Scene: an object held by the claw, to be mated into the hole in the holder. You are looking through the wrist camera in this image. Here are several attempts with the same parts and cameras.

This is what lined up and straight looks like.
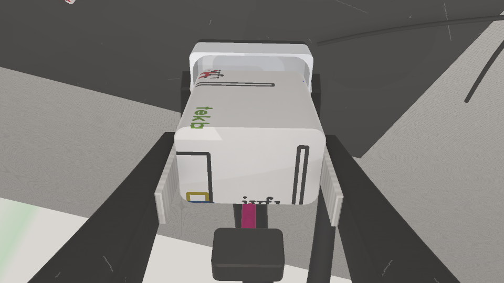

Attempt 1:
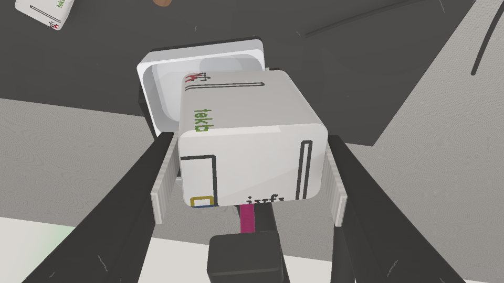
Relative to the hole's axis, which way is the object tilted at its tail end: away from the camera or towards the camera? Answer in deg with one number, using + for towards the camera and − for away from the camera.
2
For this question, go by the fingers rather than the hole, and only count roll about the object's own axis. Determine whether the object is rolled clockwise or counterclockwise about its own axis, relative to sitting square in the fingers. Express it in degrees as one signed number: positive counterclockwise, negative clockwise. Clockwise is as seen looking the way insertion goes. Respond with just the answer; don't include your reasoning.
0
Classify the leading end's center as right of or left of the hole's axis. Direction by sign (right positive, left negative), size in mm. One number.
16
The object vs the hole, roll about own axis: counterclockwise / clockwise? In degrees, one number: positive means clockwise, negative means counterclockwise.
8
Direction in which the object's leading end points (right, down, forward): [-0.15, -0.49, 0.86]

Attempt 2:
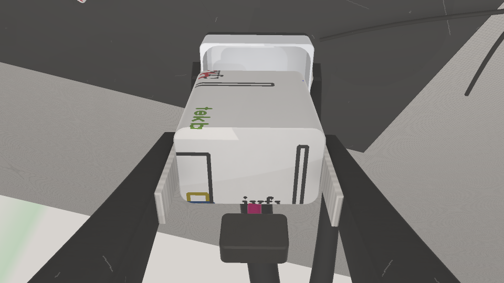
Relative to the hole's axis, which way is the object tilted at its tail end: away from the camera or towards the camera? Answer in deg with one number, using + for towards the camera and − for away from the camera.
0
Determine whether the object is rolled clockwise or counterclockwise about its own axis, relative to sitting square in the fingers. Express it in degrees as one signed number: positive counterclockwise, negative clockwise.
1
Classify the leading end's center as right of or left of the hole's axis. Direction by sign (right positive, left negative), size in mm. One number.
-3
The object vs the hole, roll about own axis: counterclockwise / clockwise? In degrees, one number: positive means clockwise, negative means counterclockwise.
0
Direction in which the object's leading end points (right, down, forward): [0.00, -0.51, 0.86]

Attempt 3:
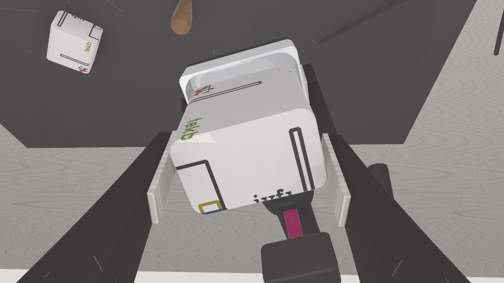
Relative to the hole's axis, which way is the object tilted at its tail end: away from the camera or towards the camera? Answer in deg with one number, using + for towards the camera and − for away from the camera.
0
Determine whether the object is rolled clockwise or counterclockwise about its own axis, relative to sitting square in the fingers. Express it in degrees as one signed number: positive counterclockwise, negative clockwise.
16
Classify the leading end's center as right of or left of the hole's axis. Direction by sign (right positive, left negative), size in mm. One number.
1
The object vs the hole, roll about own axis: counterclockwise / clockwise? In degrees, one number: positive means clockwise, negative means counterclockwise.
0
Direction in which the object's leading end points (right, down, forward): [-0.02, -0.44, 0.90]

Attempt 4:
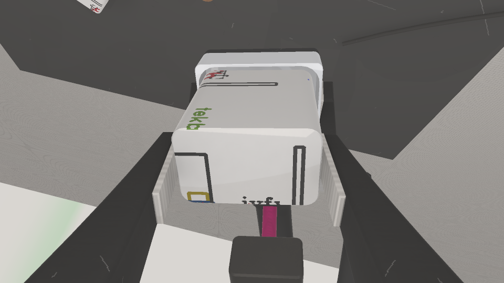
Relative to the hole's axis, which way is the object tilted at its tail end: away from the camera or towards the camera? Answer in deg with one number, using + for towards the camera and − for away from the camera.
0
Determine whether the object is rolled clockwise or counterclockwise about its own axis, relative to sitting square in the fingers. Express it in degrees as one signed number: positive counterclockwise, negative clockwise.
3
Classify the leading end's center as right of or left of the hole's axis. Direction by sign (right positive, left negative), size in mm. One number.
-1
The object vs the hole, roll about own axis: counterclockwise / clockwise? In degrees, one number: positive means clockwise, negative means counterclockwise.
0
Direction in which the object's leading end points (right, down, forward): [0.08, -0.51, 0.85]

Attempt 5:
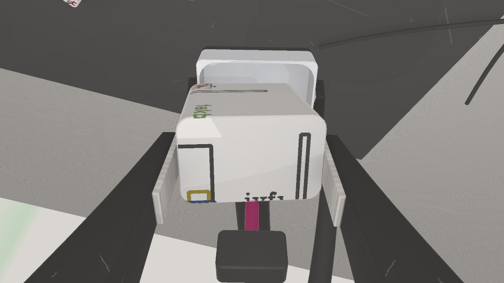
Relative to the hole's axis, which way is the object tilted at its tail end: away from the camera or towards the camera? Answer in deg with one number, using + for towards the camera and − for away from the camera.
10
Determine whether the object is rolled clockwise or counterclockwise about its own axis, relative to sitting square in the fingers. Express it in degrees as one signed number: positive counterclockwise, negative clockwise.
0
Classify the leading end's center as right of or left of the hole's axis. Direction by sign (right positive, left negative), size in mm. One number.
-8
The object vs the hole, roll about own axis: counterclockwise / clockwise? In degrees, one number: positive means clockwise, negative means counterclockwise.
0
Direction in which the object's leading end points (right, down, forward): [-0.09, -0.35, 0.93]

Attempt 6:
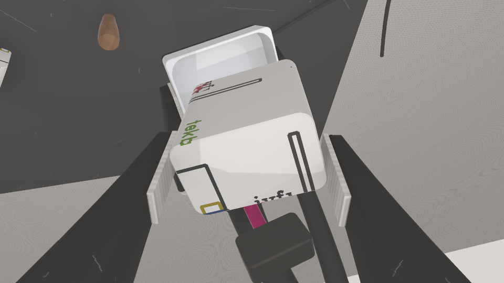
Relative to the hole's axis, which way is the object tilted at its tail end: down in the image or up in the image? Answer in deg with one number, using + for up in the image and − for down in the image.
-9
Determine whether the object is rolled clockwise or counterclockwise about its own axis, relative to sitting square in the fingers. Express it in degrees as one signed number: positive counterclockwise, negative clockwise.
18
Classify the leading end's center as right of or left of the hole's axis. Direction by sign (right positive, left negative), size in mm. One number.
2
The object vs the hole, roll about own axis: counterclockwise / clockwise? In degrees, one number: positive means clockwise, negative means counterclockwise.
-2
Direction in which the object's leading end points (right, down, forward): [0.00, -0.51, 0.86]

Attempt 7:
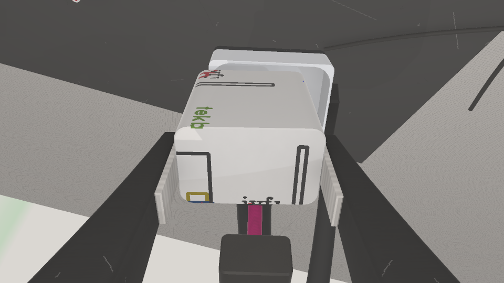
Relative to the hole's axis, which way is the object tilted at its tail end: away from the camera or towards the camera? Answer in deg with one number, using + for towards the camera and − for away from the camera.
0
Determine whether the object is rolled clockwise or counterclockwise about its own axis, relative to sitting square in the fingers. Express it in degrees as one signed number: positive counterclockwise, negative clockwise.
0
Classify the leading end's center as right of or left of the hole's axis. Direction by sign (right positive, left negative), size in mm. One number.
-10
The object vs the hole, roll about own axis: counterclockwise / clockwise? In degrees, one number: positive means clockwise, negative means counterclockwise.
-1
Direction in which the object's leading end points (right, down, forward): [0.00, -0.51, 0.86]
